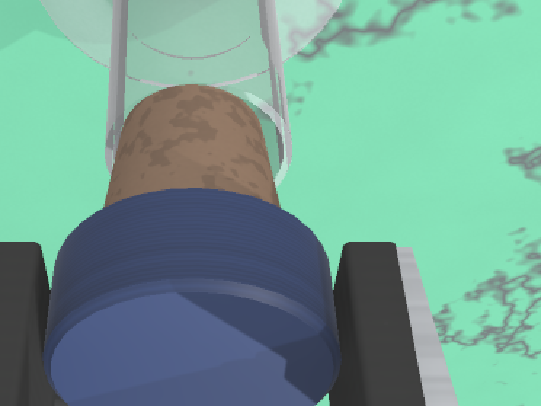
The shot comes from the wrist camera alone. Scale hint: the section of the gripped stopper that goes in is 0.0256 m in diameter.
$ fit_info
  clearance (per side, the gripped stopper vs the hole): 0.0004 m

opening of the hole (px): [198, 157]
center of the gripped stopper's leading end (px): [192, 142]
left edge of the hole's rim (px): [113, 159]
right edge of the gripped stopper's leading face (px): [263, 140]
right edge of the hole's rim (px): [283, 154]
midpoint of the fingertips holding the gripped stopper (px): [191, 293]
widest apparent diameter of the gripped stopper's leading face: 142 px
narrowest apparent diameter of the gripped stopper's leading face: 107 px
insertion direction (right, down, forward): [-0.02, -0.83, 0.56]
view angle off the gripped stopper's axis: 42.2°
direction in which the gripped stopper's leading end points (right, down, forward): [0.00, -0.81, 0.59]
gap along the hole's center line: 1.4 mm
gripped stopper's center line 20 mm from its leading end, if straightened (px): [194, 246]
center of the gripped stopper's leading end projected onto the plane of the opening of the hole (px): [191, 135]
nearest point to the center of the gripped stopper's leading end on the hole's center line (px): [198, 164]

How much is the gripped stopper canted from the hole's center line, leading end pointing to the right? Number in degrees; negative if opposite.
1.0

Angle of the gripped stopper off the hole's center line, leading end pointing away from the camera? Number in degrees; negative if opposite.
1.7

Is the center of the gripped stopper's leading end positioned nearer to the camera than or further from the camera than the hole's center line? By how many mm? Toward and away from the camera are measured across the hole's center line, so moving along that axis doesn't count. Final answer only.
4.6 mm nearer

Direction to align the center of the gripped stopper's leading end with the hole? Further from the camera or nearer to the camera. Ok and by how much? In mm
4.6 mm further
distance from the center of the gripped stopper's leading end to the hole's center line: 4.7 mm
